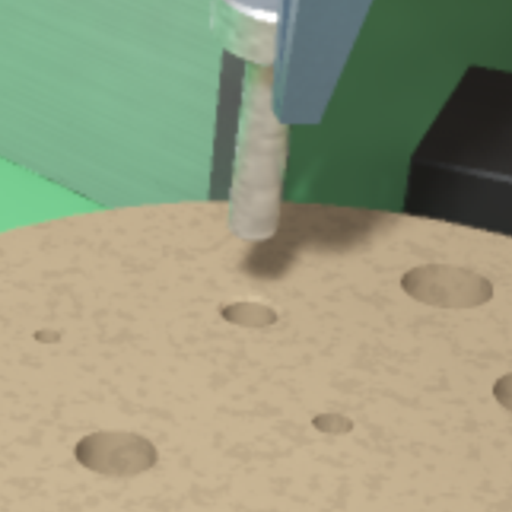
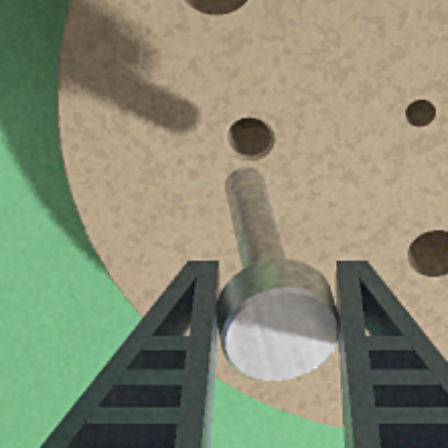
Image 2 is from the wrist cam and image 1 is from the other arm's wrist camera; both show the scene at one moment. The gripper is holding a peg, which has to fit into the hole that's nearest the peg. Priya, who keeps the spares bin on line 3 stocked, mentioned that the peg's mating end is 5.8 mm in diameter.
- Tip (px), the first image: [251, 230]
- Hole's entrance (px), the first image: [250, 310]
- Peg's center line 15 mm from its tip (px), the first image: [264, 124]
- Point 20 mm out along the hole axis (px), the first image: [267, 159]
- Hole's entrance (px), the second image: [249, 138]
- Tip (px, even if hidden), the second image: [244, 182]
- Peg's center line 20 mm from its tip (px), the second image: [265, 268]
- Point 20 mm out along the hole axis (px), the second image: [246, 215]
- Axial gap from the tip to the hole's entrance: 10.6 mm
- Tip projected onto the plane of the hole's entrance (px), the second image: [245, 143]
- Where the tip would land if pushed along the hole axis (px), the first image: [243, 309]
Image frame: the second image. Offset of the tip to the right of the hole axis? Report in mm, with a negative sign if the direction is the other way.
-0.5
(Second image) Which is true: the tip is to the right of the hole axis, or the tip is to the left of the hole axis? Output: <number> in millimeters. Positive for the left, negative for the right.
0.5
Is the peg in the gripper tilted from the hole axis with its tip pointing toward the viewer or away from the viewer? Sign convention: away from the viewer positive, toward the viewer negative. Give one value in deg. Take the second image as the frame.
-1
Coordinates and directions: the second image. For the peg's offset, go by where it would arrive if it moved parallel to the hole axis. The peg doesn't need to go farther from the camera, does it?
No, it doesn't.
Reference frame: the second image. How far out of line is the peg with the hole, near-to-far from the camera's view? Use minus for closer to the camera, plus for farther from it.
+0.8 mm
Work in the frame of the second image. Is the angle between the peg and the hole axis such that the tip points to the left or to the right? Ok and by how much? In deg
9° left
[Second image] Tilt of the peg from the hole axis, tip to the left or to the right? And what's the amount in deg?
9° left
